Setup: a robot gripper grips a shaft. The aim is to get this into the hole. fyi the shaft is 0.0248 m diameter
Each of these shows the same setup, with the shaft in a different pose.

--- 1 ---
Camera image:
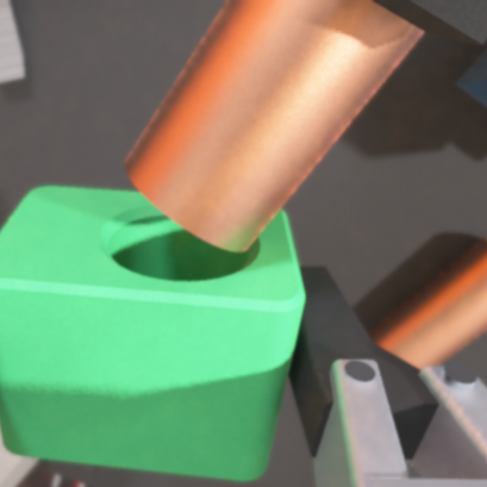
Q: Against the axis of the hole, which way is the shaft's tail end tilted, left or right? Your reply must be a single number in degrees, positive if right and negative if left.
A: 30.8
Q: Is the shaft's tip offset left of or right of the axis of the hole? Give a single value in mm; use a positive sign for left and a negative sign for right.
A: -1
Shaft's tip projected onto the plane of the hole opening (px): [184, 246]

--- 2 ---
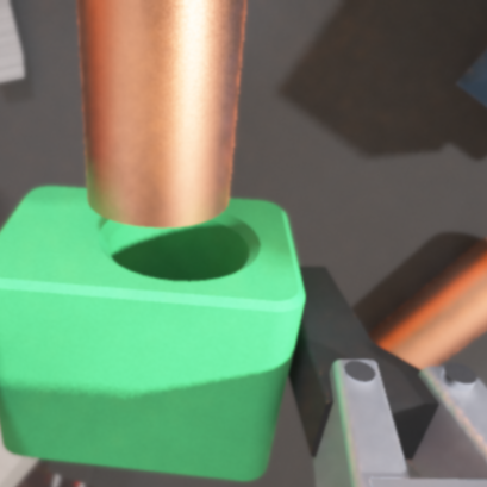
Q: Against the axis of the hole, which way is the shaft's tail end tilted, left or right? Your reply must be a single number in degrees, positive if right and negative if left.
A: -1.2
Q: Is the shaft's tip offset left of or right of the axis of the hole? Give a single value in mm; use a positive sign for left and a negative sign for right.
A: 4
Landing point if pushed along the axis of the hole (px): [156, 229]
